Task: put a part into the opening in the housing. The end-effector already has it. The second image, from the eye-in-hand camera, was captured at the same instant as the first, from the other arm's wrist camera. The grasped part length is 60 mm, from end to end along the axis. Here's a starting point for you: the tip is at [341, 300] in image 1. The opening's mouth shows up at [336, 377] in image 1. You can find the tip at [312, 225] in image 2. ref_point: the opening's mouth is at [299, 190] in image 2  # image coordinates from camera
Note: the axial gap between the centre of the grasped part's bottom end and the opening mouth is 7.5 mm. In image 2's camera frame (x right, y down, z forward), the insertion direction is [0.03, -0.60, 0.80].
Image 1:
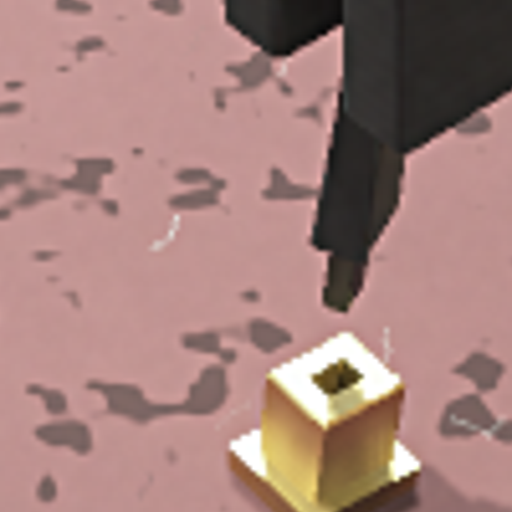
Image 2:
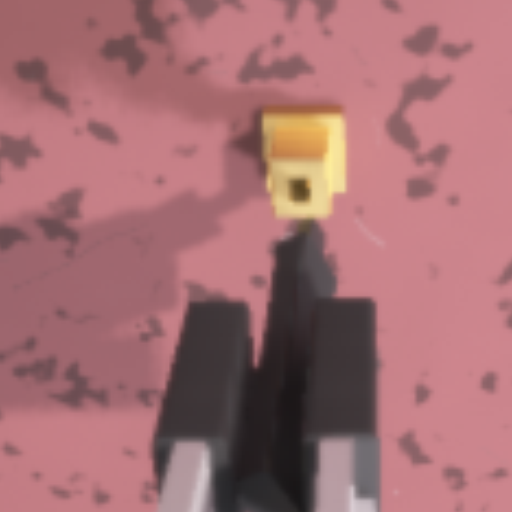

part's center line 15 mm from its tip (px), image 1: [360, 188]
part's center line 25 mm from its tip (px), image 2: [297, 323]
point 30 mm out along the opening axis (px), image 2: [282, 300]
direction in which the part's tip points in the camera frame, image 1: [0.00, 0.73, 0.68]

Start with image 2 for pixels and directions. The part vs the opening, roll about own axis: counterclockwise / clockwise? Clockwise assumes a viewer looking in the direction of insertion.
counterclockwise
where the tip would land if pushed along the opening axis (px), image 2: [316, 200]
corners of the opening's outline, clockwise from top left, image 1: [306, 377], [344, 357], [366, 377], [328, 397]

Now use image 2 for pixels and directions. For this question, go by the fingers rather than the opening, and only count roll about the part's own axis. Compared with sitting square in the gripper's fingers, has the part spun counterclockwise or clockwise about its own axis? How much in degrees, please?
Can't tell exactly from this view: somewhere between 13° counterclockwise and 46° counterclockwise. I'd look again from closer, or from another side.
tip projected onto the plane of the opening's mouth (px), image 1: [333, 354]

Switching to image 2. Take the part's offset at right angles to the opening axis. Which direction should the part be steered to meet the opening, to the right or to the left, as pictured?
It should be steered to the left.

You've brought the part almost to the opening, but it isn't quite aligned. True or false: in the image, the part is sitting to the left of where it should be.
False
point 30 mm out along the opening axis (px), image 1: [370, 150]

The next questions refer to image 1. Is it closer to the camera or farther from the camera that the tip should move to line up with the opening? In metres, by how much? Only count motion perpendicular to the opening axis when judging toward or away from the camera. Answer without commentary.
0.0031 m closer

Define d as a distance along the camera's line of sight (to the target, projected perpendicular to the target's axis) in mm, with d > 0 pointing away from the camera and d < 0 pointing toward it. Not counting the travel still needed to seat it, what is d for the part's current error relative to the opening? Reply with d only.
3.1
